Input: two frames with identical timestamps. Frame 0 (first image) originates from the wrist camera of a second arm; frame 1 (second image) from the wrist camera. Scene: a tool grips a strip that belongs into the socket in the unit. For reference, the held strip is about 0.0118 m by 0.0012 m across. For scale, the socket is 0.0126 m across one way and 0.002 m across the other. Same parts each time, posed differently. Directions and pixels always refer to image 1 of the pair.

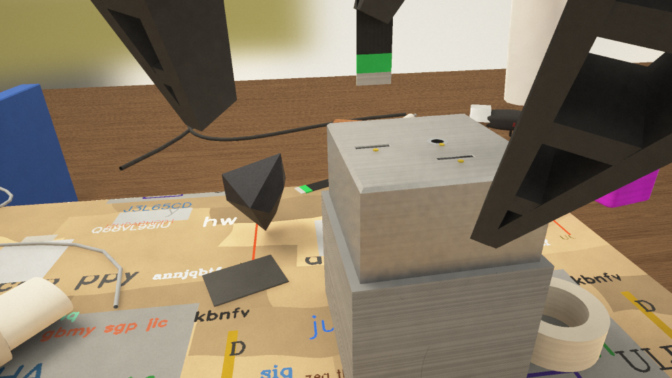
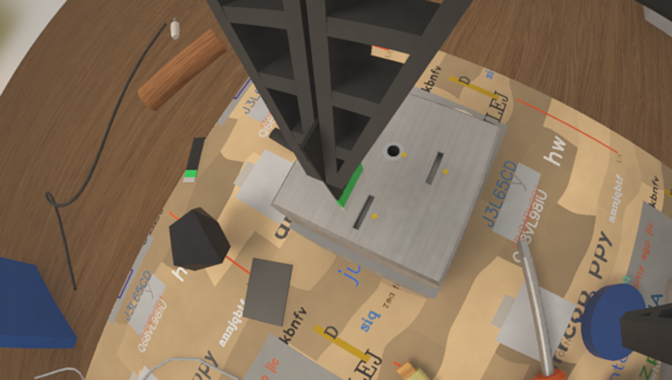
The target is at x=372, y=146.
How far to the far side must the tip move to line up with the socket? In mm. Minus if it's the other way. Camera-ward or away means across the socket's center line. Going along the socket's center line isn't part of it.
0
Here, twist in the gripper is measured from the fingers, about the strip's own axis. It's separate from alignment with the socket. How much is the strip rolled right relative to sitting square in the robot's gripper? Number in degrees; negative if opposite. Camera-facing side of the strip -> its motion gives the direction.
-1.8
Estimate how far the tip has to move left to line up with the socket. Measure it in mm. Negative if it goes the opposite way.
0
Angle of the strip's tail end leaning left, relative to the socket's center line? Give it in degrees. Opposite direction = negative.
-0.1
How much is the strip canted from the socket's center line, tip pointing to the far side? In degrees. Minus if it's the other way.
-0.1
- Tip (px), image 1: x=373, y=84
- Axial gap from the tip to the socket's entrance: 22 mm

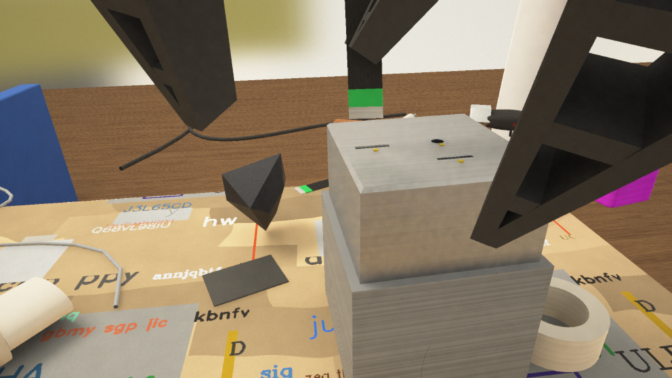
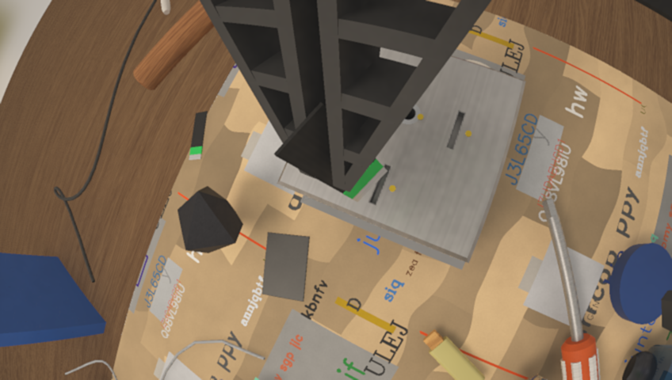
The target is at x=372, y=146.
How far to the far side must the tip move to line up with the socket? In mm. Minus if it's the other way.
1
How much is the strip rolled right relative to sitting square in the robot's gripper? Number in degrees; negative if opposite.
-23.0
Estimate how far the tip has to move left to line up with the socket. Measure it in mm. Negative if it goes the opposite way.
-3
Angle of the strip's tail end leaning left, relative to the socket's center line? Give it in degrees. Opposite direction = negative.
2.3
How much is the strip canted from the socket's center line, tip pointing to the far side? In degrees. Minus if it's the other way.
-9.1
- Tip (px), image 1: x=366, y=118
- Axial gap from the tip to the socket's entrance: 11 mm

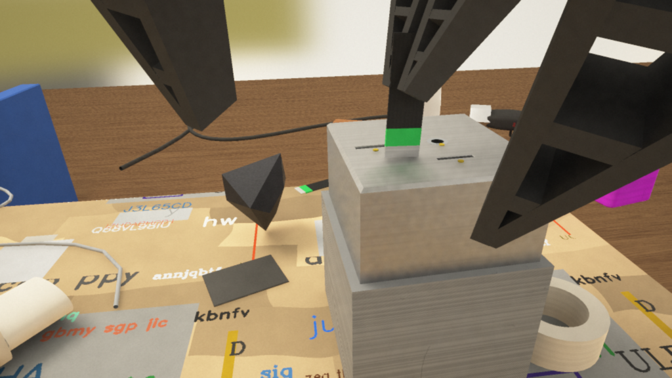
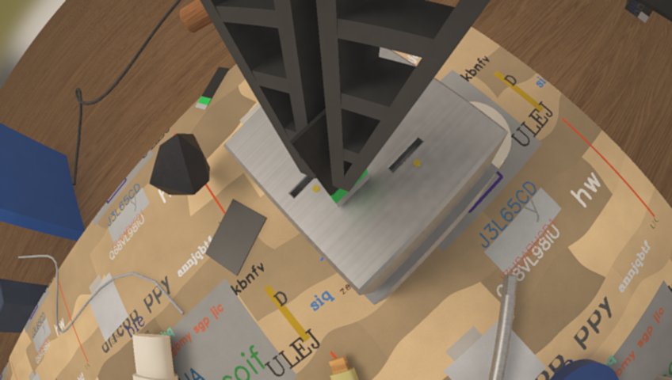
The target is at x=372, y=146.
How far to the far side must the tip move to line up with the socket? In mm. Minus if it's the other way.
10
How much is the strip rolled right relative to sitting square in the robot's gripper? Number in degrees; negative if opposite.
-21.3
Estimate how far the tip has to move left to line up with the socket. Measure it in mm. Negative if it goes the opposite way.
10
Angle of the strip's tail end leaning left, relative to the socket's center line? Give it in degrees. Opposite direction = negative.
-2.4
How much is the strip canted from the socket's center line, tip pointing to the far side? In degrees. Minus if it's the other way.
-0.8
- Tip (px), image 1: x=401, y=156
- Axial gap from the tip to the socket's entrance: 0 mm

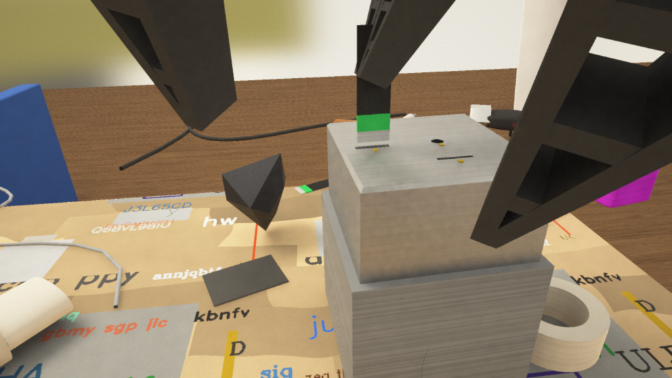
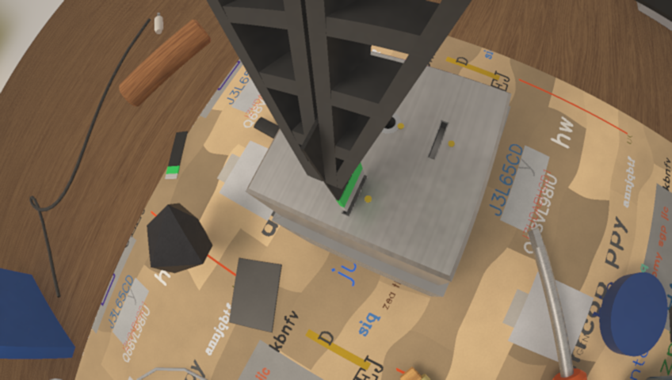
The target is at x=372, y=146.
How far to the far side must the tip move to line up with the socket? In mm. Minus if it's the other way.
0
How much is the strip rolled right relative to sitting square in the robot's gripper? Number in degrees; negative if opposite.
0.0
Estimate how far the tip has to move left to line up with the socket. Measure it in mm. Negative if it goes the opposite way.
0
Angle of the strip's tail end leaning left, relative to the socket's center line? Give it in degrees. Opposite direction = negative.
0.0
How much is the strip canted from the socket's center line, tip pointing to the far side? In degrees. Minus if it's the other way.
0.0
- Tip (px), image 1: x=372, y=141
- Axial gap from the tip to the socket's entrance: 2 mm
